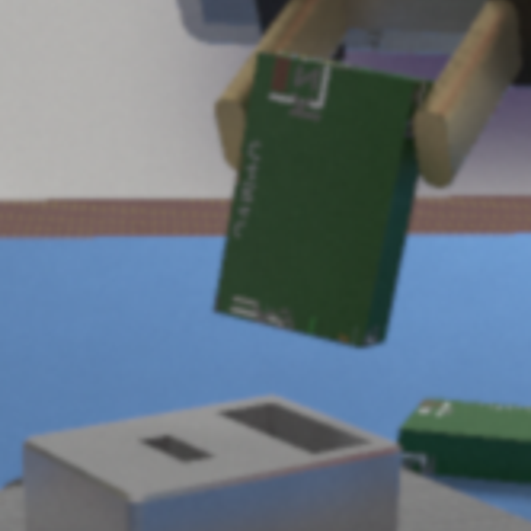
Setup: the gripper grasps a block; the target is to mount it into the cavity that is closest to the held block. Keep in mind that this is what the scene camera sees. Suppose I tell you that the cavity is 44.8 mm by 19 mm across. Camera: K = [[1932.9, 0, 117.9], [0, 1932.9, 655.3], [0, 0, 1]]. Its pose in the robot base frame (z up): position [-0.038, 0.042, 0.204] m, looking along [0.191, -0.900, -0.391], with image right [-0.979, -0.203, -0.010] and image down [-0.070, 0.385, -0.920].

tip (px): [298, 328]
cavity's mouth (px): [292, 427]
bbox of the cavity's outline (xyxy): [214, 402, 374, 454]
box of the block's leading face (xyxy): [212, 307, 385, 349]
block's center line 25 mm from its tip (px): [317, 228]
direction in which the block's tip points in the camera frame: [-0.15, 0.93, 0.34]
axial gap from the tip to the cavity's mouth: 26.4 mm
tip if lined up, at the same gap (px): [294, 326]
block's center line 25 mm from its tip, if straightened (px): [301, 228]
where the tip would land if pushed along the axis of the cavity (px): [295, 428]

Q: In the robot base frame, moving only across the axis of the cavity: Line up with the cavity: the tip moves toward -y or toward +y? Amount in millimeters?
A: Unclear from this view: somewhere between 11.0 mm -y and 1.0 mm +y. A closer look or another angle would help.

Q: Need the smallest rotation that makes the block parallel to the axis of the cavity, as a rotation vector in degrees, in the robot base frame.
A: [-5, 9, 0]

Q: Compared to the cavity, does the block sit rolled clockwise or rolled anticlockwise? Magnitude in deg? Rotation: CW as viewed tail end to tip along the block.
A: 30 deg anticlockwise

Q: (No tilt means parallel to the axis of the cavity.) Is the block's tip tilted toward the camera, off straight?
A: Yes.

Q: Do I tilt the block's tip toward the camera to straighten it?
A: No.

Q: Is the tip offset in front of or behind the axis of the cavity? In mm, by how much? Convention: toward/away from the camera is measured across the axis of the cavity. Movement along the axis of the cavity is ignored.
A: Hard to tell from this view: probably between 12.0 mm in front and 1.0 mm behind. A closer look or another angle would help.

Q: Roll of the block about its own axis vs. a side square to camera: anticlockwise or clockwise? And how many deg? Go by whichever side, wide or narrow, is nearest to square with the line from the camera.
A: 23 deg clockwise

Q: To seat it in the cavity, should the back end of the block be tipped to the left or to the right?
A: left

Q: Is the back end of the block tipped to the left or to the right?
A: right
